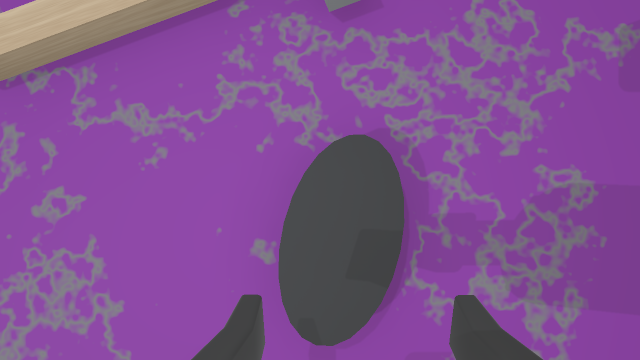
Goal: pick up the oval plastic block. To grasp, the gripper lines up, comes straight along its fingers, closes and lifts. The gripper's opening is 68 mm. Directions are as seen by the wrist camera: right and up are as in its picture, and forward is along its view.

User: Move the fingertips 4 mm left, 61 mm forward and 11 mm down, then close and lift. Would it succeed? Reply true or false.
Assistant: true
